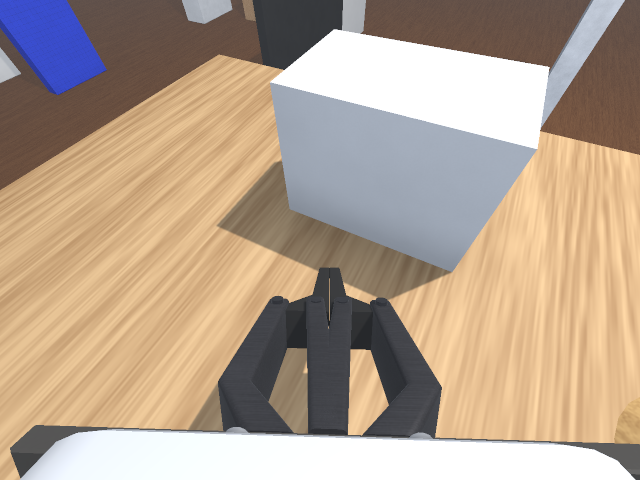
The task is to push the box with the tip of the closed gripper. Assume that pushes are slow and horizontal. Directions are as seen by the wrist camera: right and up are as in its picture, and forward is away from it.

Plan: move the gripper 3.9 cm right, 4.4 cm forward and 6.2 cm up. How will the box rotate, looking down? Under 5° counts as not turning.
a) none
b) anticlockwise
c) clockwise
a
